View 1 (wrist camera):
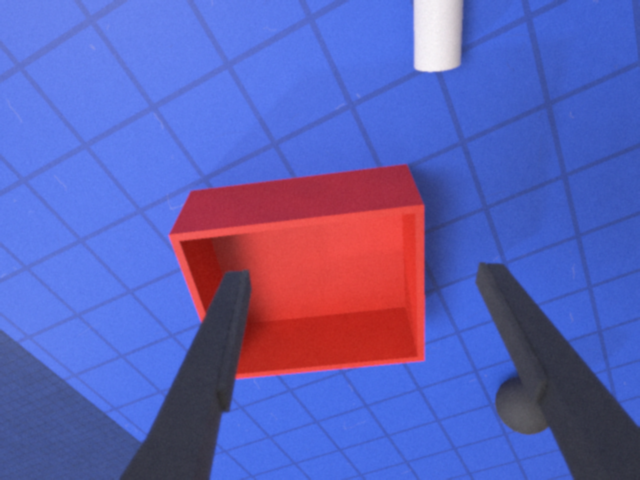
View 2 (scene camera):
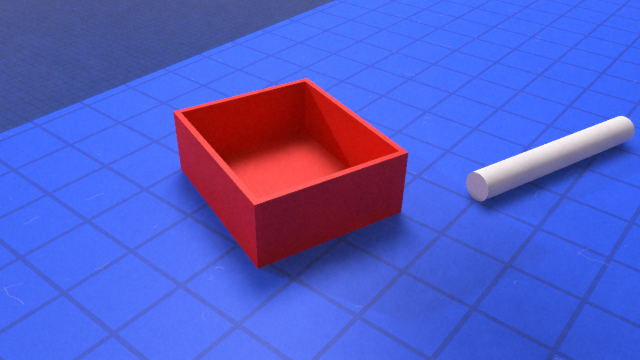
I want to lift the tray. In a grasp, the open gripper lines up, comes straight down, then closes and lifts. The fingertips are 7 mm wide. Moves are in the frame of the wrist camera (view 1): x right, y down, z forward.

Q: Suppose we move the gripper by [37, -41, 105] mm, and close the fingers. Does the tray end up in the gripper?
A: No

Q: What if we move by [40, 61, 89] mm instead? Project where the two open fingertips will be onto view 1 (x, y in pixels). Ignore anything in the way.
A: [366, 395] and [494, 391]

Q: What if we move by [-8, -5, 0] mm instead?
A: [221, 258] and [446, 252]
